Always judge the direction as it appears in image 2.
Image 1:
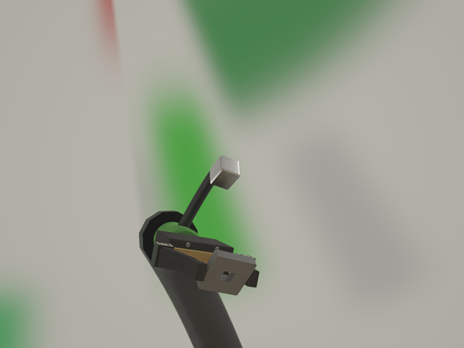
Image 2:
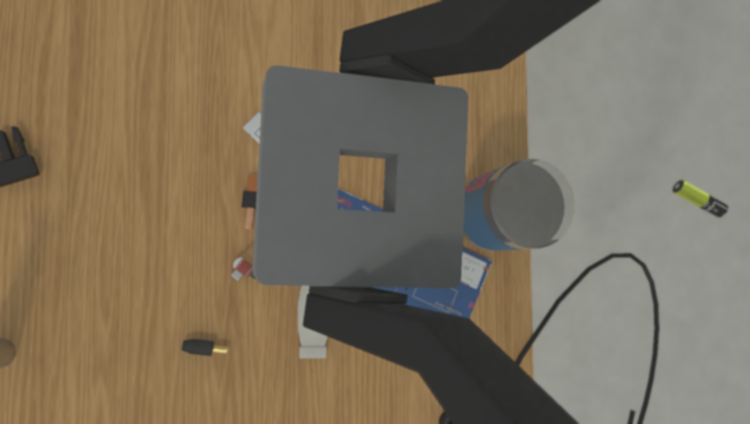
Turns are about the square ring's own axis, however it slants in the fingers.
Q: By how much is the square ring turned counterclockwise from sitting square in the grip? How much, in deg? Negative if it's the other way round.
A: 5
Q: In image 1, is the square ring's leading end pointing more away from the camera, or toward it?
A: toward
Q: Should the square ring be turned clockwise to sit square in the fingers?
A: yes
